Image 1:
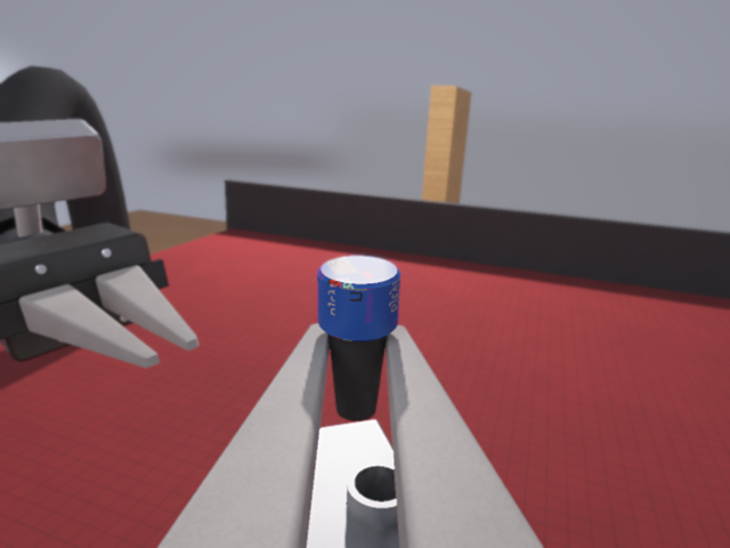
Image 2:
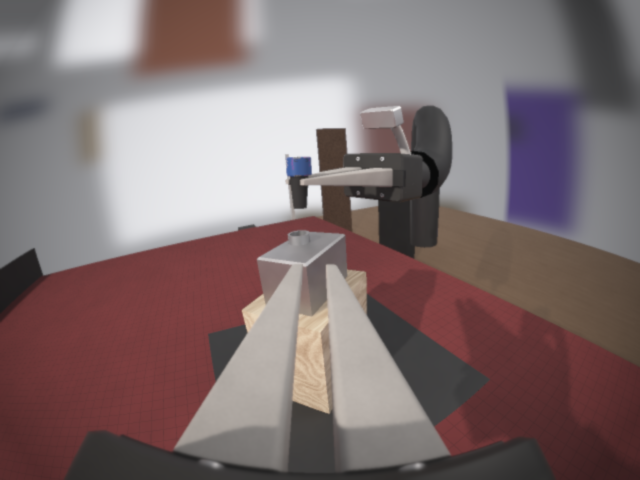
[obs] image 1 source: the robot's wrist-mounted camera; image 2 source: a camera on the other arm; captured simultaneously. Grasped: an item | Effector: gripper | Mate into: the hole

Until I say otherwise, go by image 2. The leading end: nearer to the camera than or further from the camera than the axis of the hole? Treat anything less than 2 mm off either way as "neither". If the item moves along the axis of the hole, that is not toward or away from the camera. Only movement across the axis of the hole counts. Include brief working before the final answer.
Image 2: leading end at (300, 207), hole at (298, 233)
Image 1: leading end at (356, 408), hole at (379, 482)
Let g be the gap along the axis, d the offset away from image 2's camera, and s the offset to the right in image 2
s ≈ 4.0 mm
In image 2 it looks 22.3 mm out along the axis: 0.96 g + 0.28 d = 22.3
In image 1 it looks -8.5 mm across the axis (right is positive): 0.82 d - 0.57 s = -8.5
Solving: g = 25.4 mm, d = -7.6 mm
So: nearer
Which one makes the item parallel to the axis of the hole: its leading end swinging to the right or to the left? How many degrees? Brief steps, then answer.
Leading end at (300, 207)
30 mm back along its center line: (299, 174)
If it were straight, that would be at (296, 174)
The difference has a component of 2.2 px to the right
At about 1.16 px/mm, that's 2.2 / 1.16 = 1.9 mm
Its upper end leans asin(1.9 / 30) = 4° that way, so its leading end points to the left
So: right, 4°
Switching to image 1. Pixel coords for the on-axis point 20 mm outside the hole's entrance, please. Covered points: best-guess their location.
(383, 428)
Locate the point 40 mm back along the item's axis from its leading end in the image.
(358, 285)
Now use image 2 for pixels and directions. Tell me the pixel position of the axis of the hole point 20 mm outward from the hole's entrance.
(296, 212)
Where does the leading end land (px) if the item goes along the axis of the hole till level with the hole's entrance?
(303, 235)
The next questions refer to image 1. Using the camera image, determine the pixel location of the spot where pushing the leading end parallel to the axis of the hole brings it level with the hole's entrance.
(352, 477)
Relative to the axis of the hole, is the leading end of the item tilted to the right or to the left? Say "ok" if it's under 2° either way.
ok
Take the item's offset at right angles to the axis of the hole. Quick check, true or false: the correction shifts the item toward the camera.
True
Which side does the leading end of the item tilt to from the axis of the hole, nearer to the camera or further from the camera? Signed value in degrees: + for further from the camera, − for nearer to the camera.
4
